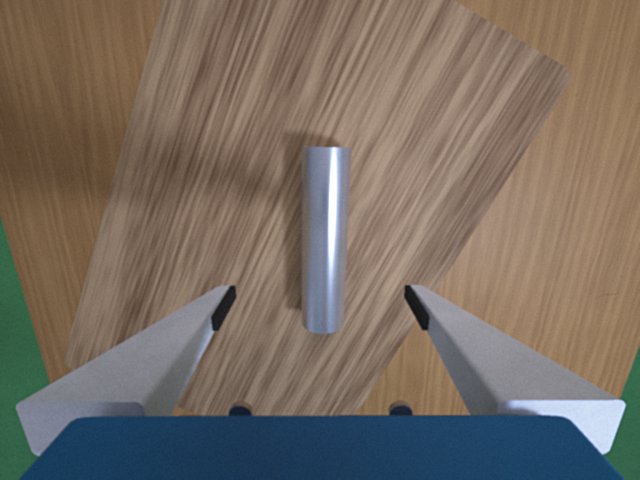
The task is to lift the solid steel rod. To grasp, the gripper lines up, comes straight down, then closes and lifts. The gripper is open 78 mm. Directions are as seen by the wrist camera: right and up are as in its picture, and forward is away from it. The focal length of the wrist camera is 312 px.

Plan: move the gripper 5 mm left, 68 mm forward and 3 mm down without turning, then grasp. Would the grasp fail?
Yes

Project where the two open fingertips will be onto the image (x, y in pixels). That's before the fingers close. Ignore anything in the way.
[255, 278] and [369, 278]

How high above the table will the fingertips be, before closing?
41 mm
